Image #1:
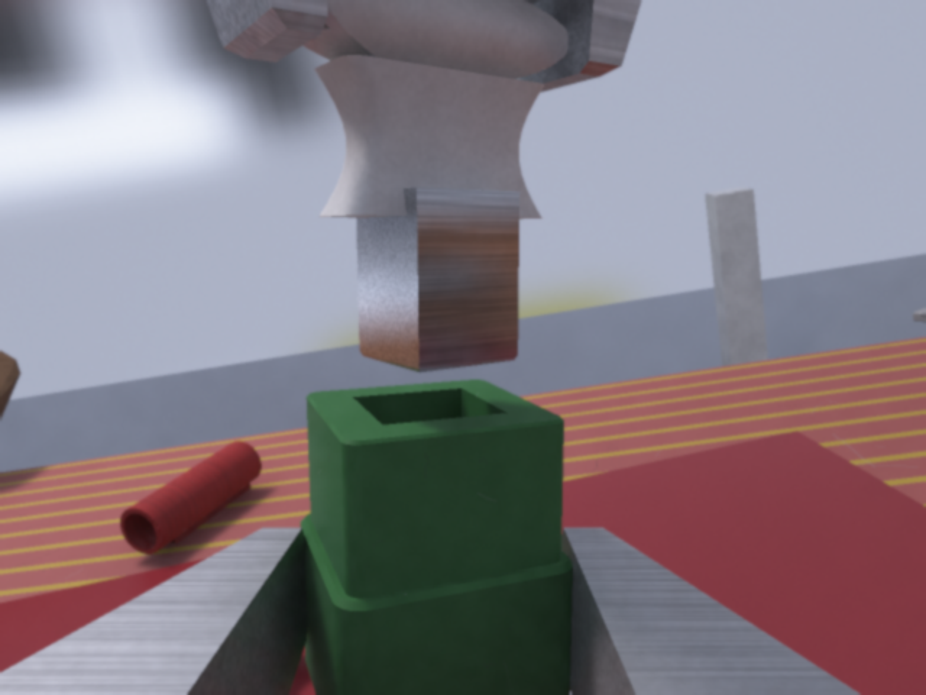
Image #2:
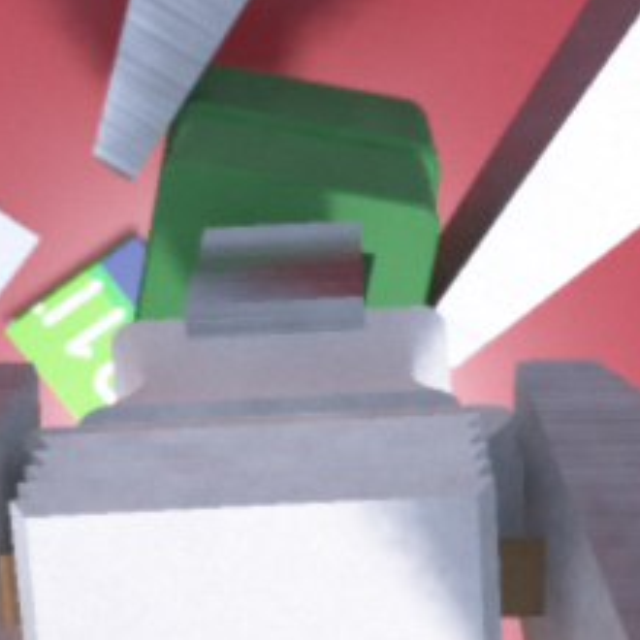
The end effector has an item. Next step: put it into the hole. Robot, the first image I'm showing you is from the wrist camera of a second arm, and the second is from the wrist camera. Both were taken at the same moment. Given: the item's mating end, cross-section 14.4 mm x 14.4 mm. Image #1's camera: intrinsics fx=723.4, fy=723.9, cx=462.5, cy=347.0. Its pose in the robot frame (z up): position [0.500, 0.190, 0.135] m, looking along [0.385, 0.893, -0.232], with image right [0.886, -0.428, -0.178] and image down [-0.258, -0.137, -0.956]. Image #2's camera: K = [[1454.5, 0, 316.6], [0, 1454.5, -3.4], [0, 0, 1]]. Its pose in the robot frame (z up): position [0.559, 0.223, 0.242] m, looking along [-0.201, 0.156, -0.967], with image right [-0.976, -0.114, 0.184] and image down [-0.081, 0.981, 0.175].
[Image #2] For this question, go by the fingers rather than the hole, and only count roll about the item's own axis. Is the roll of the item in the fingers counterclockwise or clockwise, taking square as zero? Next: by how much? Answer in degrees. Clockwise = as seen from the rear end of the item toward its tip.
counterclockwise, 3 degrees
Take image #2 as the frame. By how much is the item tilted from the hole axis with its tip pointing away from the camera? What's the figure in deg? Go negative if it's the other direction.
0
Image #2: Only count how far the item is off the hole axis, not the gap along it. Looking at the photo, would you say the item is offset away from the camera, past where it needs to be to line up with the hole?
No
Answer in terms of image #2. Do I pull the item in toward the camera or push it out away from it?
Push it out away from the camera, 5.0 mm.
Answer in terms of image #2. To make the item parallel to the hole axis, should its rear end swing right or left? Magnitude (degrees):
0 degrees
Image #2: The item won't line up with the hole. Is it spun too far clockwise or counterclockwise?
It's spun 14° too far counterclockwise.
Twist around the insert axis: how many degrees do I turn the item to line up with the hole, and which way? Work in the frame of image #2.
14°, clockwise
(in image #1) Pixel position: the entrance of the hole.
[426, 404]
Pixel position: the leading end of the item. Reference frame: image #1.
[437, 358]
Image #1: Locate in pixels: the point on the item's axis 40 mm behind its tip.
[434, 23]
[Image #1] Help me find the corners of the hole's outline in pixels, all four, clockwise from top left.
[352, 397], [461, 388], [507, 413], [382, 425]
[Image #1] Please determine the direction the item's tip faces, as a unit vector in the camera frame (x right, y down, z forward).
[0.00, 0.99, 0.15]
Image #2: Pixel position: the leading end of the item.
[287, 295]
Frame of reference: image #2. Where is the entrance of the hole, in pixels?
[278, 316]
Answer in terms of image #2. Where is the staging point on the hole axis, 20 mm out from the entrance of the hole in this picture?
[270, 403]
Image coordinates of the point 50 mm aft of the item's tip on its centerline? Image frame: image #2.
[262, 590]
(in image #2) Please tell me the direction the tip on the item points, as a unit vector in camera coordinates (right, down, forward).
[0.01, -0.16, 0.99]
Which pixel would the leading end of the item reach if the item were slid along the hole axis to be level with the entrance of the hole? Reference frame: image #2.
[289, 270]
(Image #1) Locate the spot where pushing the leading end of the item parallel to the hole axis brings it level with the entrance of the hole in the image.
[437, 413]
